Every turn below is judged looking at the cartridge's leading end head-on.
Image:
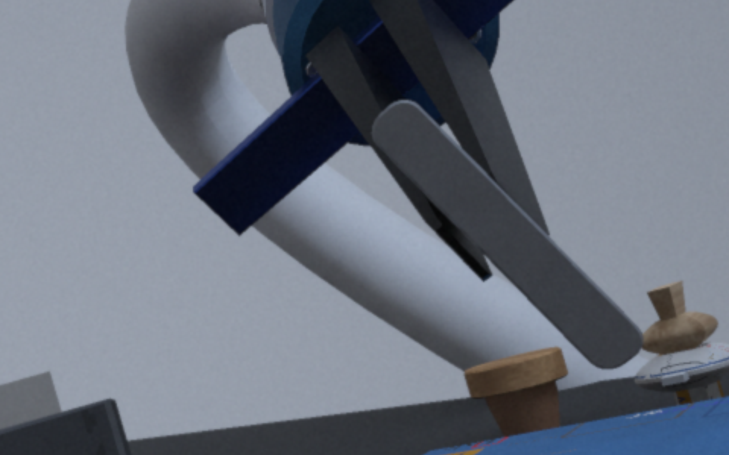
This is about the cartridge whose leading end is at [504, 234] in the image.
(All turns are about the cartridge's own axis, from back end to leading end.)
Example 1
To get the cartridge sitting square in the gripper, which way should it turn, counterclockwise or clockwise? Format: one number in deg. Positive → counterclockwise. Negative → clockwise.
-3.4

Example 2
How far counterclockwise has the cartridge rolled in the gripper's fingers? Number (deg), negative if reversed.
3.4
